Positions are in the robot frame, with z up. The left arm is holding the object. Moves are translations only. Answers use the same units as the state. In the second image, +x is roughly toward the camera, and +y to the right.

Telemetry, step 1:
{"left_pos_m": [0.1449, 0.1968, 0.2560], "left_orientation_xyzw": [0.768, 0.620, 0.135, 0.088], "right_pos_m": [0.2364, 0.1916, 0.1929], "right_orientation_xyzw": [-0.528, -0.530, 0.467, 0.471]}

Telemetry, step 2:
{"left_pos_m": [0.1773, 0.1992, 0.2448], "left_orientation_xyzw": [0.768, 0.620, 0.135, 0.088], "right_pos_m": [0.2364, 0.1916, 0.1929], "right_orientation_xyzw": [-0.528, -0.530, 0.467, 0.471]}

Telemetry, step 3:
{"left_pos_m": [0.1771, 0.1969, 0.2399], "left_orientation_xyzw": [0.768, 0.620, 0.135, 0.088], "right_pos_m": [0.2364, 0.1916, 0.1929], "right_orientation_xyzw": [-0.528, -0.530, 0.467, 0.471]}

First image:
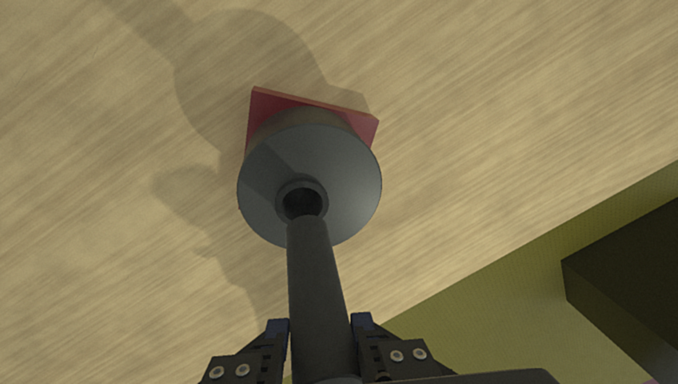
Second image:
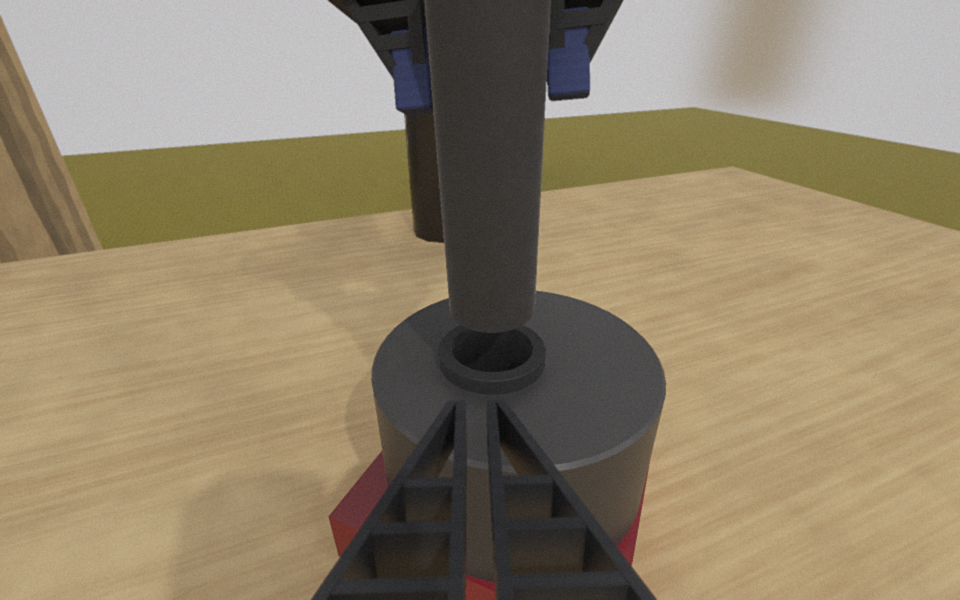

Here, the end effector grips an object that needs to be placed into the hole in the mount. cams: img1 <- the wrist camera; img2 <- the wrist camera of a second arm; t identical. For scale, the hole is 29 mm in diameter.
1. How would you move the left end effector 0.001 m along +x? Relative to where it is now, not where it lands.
[0.0010, 0.0000, 0.0000]
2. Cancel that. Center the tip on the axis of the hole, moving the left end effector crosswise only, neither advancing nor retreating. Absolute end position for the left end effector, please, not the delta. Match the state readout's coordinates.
[0.1703, 0.1973, 0.2399]
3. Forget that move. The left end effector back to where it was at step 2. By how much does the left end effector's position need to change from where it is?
[0.0002, 0.0023, 0.0049]
